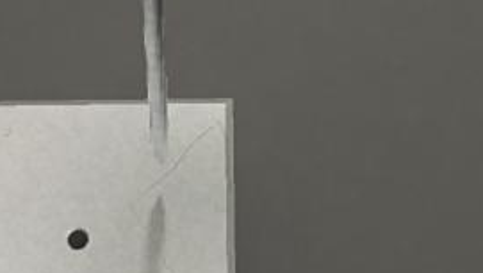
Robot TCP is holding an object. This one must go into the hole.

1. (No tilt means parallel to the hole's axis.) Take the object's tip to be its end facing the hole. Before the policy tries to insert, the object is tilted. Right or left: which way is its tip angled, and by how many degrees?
Left, 6 degrees
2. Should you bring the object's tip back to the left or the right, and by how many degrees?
The right, 6°
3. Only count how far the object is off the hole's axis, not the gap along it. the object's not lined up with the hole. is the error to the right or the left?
to the right
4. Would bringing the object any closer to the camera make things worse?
No
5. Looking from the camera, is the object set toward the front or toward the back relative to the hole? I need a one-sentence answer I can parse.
It is set toward the back.
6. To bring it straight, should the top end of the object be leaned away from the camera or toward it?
Lean it 15 degrees toward the camera.
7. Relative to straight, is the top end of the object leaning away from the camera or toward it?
It leans 15 degrees away from the camera.
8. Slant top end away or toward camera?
toward
